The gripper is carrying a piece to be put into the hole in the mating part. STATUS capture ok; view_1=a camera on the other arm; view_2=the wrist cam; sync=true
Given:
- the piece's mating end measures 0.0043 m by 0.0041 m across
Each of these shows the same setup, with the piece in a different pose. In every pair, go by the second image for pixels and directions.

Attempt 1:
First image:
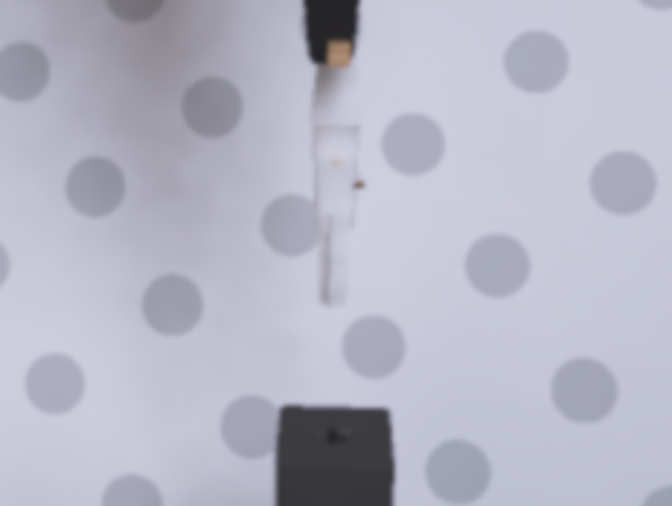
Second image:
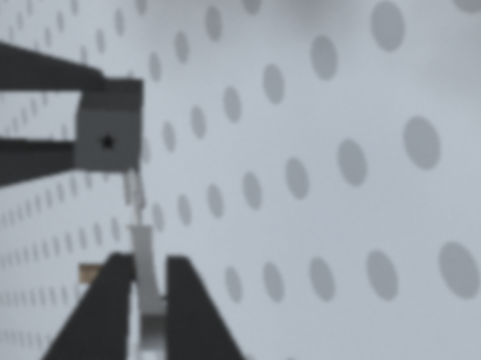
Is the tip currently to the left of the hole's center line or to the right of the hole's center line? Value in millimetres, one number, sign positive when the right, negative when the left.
6.3

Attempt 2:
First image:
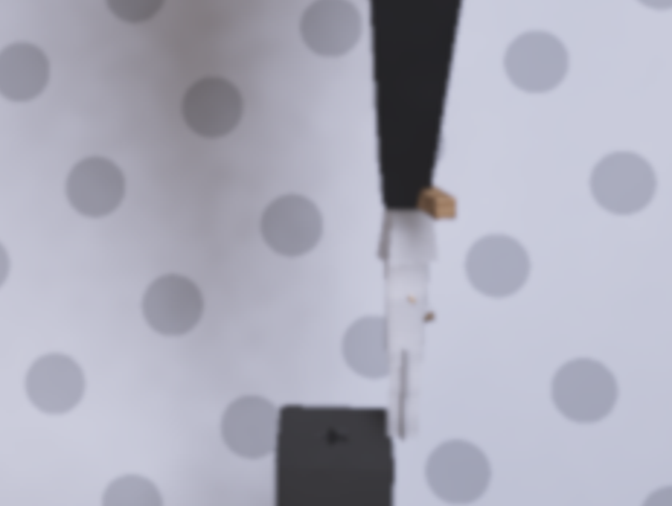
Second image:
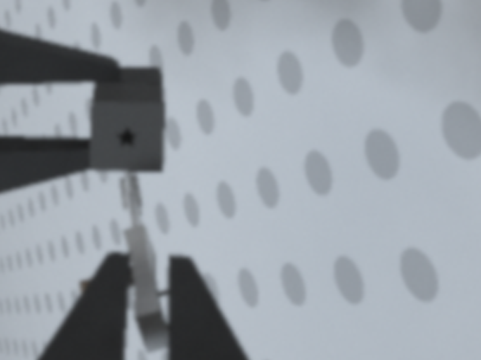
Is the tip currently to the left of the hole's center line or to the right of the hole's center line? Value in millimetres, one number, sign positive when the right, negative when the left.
0.5
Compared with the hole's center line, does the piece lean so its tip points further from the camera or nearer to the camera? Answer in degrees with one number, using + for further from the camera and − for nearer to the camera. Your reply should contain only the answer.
0
